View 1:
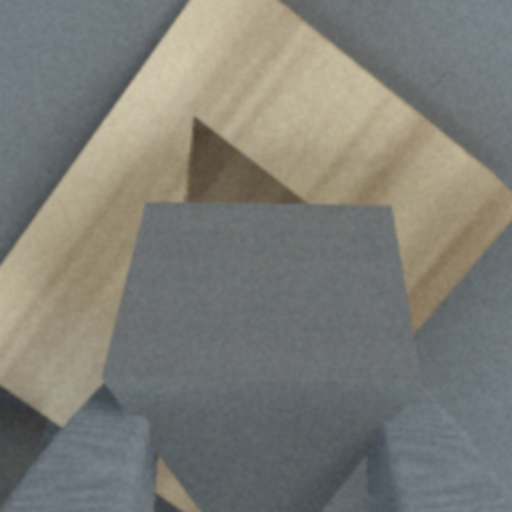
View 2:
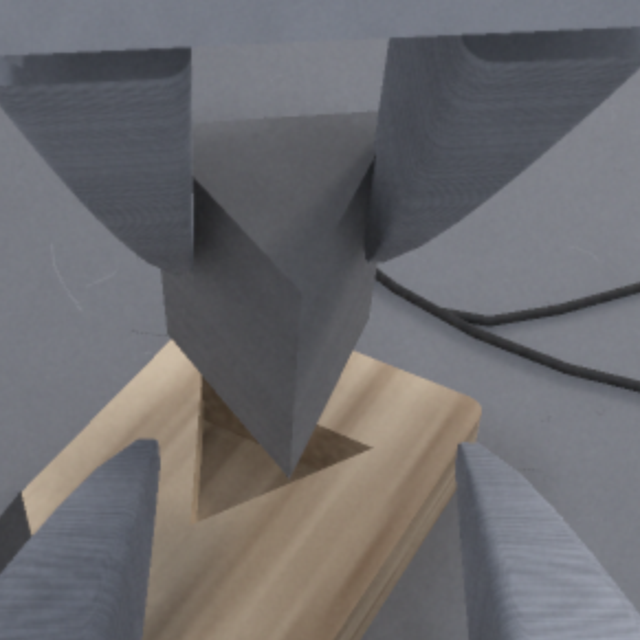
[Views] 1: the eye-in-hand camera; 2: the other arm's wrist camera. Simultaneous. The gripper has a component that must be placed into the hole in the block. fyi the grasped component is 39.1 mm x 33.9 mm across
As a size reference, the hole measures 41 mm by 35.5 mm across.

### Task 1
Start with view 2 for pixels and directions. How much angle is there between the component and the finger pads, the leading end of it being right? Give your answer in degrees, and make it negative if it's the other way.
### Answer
+0.8

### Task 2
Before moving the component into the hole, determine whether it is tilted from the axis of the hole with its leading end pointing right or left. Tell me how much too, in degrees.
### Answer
0.6° left

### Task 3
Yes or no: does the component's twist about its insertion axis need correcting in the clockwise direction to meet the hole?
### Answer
Yes

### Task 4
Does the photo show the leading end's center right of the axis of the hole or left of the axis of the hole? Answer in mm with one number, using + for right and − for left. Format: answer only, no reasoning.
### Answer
+3.8

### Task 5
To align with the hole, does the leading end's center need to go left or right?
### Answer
left

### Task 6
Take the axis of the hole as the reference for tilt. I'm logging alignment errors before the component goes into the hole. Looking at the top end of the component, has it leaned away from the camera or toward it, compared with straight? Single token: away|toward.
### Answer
toward

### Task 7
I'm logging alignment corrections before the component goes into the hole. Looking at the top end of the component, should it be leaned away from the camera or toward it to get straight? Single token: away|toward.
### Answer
away

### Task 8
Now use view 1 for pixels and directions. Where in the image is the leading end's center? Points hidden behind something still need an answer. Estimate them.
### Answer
(267, 267)

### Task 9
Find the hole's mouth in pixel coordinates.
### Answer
(246, 238)

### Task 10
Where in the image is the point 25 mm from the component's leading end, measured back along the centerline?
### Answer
(264, 344)

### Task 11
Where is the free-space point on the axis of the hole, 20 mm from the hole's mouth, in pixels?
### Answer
(243, 266)

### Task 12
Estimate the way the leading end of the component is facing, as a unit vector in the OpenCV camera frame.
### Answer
[0.04, -0.53, 0.85]

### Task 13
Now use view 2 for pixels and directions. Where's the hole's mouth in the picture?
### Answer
(255, 446)

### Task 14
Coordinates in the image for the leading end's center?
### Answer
(275, 374)

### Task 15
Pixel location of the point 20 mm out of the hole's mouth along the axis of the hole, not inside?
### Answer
(254, 373)

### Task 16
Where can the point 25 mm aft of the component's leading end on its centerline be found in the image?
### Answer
(278, 291)

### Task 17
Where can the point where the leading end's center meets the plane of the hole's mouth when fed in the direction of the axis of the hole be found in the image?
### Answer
(274, 445)

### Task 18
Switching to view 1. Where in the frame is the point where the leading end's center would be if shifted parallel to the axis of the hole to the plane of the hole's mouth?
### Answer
(267, 239)

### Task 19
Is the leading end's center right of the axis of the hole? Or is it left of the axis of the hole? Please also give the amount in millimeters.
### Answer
3.9 mm right

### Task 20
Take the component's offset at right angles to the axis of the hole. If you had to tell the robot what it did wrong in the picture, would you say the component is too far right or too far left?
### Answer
I'd say it's too far right.
